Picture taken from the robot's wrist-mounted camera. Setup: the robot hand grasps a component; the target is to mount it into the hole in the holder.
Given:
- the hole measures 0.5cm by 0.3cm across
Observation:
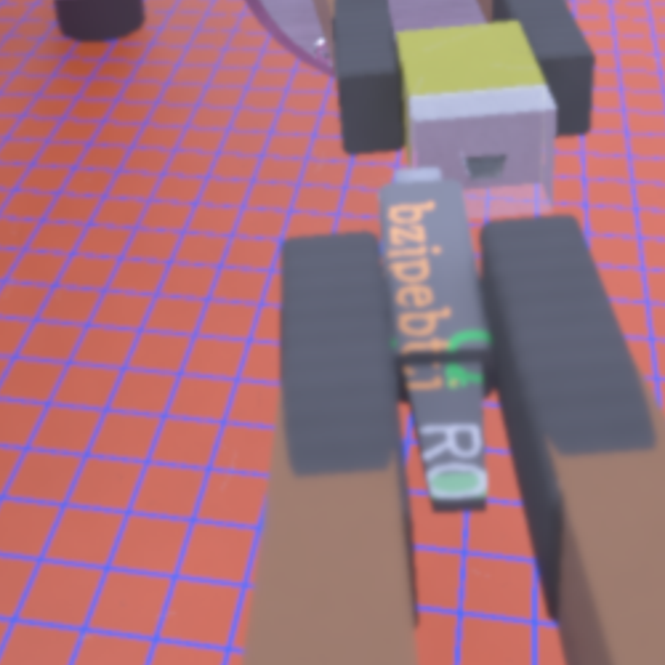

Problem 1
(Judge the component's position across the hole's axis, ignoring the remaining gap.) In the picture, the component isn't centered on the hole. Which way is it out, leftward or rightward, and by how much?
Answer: Leftward, 7.1 mm

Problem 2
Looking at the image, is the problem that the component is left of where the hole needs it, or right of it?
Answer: It's left of it.

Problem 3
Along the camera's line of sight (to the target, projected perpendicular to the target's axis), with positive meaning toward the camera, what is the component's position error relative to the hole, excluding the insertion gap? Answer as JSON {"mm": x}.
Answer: {"mm": 8.1}

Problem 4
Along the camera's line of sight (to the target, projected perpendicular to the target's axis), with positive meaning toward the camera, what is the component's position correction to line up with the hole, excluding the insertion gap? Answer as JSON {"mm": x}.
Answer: {"mm": -8.1}

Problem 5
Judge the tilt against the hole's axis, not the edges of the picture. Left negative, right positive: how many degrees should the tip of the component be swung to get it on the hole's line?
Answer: -2°

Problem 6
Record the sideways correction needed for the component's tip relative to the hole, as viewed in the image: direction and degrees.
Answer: Left, 2°

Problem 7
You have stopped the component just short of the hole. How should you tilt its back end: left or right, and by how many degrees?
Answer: Right, 2°
